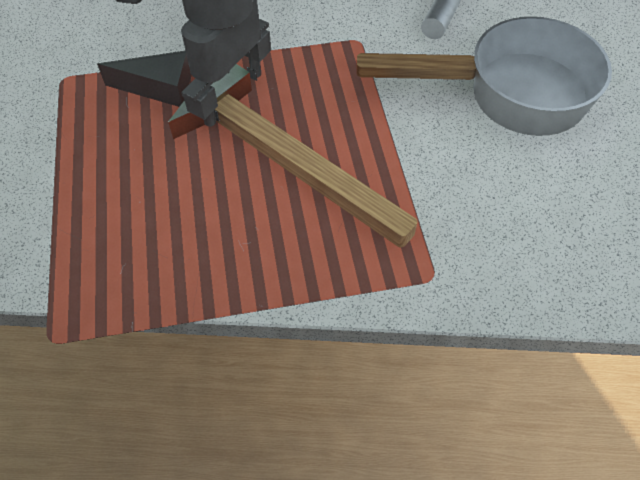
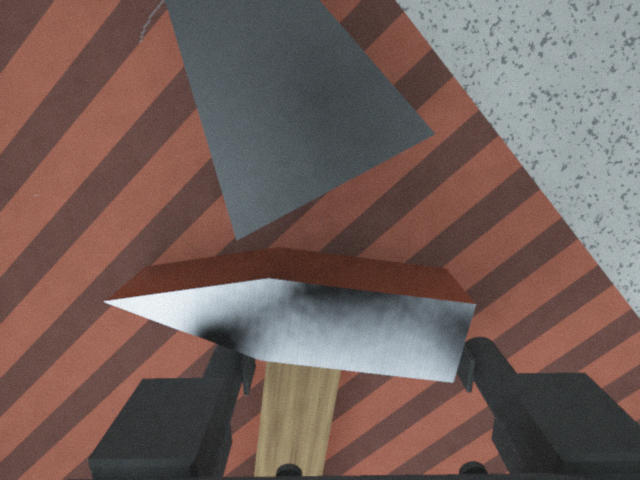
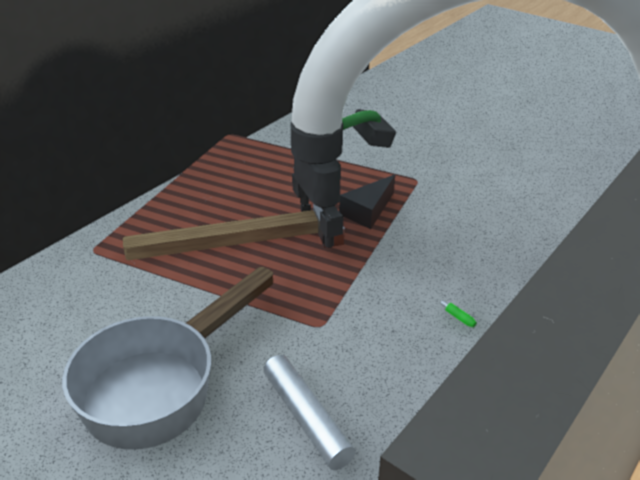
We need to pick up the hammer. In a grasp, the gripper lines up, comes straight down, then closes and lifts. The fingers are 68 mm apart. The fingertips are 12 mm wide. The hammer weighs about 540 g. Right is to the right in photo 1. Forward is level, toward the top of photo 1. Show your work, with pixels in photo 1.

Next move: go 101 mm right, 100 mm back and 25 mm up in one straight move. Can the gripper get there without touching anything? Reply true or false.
Path of the gripper's tip: (234, 98) to (328, 155)
Height above the table: 12 mm to 37 mm
Nothing is in the way.
Answer: true
